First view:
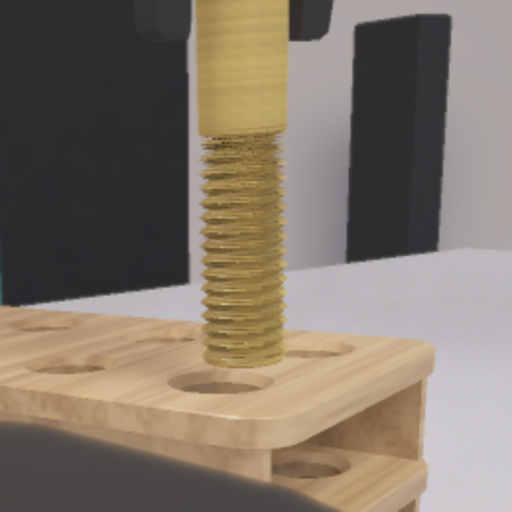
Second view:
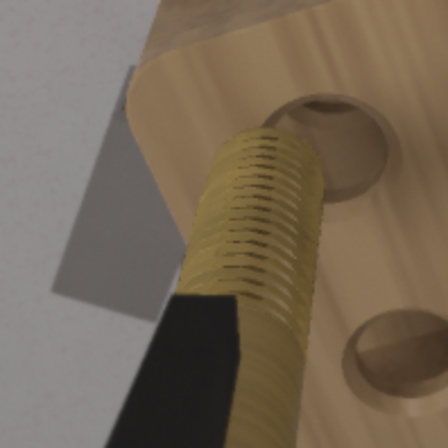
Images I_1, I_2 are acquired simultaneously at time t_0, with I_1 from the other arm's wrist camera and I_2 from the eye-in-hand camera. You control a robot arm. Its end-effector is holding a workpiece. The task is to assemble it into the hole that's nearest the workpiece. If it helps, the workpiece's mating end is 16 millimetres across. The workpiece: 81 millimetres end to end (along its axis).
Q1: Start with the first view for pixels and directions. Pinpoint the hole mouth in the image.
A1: (220, 381)

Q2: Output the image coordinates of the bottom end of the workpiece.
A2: (244, 358)

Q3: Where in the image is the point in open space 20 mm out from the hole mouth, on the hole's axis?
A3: (220, 279)

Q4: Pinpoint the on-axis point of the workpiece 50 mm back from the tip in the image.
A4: (242, 77)

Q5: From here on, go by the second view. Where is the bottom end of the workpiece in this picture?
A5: (267, 176)

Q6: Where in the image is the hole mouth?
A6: (327, 159)

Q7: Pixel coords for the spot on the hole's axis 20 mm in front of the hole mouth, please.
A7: (322, 240)

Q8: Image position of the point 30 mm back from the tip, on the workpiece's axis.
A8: (243, 303)

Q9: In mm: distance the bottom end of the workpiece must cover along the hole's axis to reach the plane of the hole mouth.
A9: 5.9 mm

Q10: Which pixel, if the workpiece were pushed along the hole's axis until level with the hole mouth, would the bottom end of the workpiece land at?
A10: (270, 154)

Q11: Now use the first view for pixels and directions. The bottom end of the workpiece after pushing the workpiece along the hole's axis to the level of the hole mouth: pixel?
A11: (243, 389)

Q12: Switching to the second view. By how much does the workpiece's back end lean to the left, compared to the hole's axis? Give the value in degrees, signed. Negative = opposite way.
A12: +1

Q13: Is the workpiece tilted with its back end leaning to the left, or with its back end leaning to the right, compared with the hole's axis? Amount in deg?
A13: left, 1°

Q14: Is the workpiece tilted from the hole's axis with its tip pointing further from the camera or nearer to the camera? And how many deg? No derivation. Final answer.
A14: further, 2°

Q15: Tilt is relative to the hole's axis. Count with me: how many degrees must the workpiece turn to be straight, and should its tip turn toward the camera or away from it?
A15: 2 degrees, toward the camera.

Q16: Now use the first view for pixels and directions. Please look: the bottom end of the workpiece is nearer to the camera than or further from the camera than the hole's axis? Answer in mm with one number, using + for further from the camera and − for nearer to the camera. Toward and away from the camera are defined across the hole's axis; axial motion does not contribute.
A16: -6.4

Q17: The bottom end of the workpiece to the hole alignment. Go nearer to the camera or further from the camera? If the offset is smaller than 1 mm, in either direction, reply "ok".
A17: further
